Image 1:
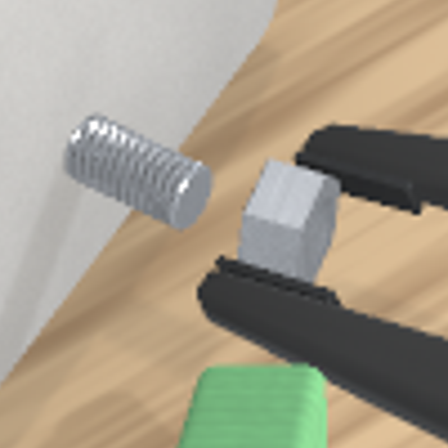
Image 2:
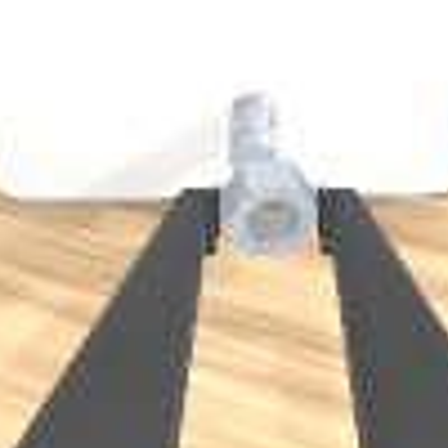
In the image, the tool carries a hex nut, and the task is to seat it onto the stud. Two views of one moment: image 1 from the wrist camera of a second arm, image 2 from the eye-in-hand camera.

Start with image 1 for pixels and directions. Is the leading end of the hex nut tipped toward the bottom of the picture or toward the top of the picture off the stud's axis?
Down

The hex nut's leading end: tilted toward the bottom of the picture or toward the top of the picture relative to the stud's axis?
Down

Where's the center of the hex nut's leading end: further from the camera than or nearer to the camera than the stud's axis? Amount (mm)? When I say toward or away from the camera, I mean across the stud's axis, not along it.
1.5 mm further

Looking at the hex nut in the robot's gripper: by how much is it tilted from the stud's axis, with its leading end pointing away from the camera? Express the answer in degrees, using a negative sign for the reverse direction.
-7

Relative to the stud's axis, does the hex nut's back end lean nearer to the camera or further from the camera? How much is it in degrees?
7° further

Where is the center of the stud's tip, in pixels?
(194, 199)

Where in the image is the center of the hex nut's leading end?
(259, 217)

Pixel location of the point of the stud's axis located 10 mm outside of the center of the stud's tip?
(270, 236)

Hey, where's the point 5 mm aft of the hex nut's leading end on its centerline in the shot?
(302, 229)

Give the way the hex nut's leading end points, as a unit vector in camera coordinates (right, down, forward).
[-0.95, -0.29, 0.14]

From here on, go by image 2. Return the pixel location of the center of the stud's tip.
(252, 161)

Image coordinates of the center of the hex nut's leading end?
(264, 193)

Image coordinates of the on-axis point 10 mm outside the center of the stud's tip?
(251, 199)

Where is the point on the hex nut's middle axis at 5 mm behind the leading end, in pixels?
(270, 214)

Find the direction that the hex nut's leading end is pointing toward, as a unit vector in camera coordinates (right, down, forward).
[-0.19, -0.64, 0.74]

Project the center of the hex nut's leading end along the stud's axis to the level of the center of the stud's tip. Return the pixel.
(264, 165)

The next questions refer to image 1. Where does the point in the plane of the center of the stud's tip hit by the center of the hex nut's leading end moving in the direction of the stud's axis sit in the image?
(204, 190)
